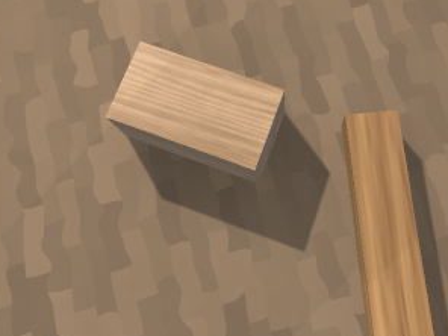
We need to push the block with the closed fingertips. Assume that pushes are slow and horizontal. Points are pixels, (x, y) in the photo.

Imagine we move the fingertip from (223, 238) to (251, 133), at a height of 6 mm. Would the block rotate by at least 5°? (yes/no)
yes
